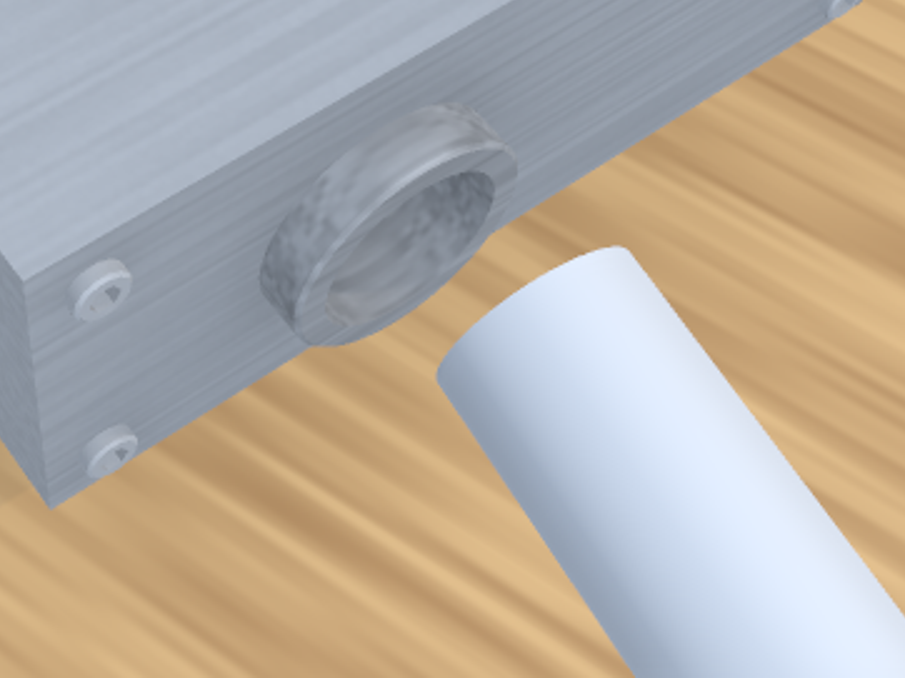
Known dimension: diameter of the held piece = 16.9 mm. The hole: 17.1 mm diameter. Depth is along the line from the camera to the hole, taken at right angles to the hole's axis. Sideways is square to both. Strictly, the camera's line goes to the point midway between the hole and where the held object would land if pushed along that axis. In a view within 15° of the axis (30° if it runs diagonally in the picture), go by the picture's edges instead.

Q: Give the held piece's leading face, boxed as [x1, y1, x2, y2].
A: [436, 246, 630, 386]
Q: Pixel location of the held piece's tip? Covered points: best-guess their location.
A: (533, 318)
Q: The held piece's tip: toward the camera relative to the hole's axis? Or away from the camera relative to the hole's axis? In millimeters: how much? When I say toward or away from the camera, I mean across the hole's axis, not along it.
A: 6.8 mm toward
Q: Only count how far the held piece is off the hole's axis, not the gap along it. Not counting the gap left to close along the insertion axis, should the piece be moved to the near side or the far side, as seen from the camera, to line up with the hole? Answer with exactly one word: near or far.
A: far
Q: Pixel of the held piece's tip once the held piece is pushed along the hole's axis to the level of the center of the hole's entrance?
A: (421, 196)
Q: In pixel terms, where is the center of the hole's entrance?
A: (411, 250)
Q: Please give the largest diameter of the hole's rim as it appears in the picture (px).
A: 214
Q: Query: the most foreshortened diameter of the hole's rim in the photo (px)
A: 79
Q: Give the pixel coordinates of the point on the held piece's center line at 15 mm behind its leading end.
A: (657, 492)
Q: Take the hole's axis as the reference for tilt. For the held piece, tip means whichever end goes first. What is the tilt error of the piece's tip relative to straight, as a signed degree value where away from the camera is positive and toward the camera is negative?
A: -3°
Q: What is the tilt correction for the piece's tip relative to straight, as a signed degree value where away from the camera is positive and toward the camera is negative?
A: +3°
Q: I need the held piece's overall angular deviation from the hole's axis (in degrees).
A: 8
